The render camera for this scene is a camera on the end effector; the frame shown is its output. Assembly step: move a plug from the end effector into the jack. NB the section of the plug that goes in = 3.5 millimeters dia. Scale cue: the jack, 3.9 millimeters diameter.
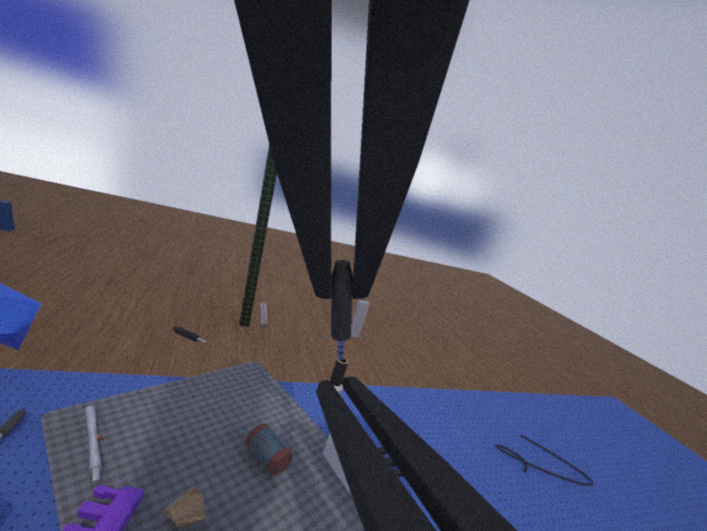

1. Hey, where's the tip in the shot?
(340,358)
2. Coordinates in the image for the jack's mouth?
(342,360)
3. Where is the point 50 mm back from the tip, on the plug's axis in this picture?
(342,268)
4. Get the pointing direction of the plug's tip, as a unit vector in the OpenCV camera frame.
[-0.01, 0.90, 0.43]
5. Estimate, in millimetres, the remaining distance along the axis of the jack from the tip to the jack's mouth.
0 mm
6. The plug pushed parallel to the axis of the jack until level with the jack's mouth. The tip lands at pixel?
(340,359)
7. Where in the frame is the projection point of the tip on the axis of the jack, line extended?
(343,359)
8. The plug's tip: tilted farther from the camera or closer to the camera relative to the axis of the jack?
farther
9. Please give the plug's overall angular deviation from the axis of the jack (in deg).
15°
